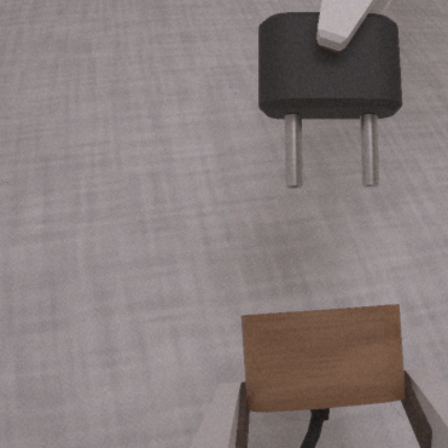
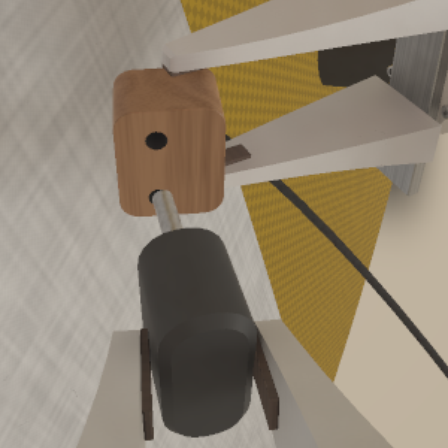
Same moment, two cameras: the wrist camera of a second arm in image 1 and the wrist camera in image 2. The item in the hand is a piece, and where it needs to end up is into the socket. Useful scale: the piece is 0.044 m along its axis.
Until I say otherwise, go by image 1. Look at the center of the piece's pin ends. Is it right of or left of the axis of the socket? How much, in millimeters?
right, 6.9 mm

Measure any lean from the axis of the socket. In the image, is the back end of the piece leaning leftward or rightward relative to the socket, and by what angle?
Rightward, 3°

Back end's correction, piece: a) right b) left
b

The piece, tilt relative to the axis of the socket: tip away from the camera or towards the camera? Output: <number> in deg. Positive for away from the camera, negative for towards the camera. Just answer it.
7

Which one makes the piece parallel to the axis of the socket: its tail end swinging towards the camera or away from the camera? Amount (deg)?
away, 7°

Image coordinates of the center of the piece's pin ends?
(332, 187)

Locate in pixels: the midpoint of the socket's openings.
(313, 310)

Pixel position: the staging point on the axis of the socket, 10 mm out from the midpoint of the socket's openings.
(310, 269)

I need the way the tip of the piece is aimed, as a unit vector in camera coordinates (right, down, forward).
[0.02, 1.00, -0.01]

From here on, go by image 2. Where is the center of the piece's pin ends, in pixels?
(163, 230)

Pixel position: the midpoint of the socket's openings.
(157, 170)

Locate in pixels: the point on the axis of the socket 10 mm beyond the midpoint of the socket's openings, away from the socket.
(159, 195)

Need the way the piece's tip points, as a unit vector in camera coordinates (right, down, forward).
[-0.18, -0.56, 0.81]

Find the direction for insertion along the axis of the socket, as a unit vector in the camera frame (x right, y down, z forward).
[-0.06, -0.61, 0.79]

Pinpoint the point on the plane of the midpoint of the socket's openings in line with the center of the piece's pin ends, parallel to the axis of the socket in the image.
(157, 148)

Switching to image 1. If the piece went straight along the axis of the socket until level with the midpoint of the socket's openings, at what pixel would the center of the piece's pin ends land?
(341, 308)
